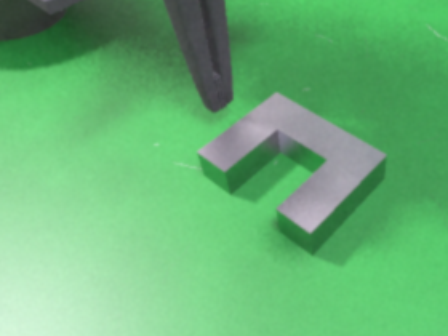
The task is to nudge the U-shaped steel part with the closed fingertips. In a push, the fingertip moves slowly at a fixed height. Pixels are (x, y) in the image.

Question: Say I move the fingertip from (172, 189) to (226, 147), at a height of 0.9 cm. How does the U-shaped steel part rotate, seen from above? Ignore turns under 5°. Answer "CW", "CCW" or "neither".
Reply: CW
